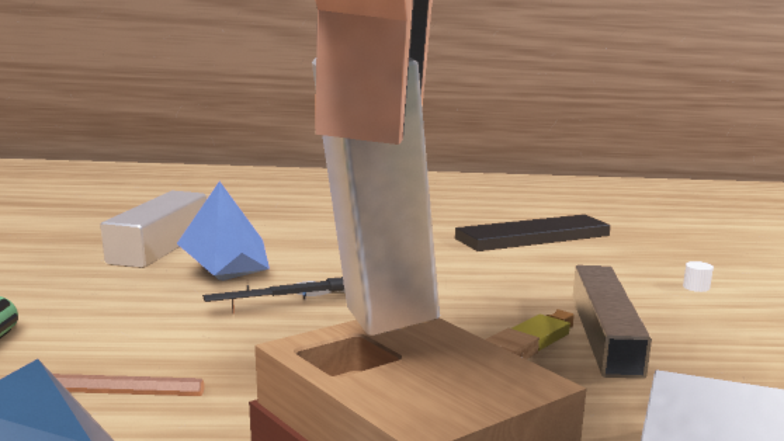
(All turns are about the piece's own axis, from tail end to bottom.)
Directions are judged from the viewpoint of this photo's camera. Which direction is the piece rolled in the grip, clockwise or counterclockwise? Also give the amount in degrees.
28° counterclockwise
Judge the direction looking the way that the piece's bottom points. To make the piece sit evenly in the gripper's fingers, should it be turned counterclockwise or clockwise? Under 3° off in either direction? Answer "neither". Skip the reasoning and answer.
Clockwise
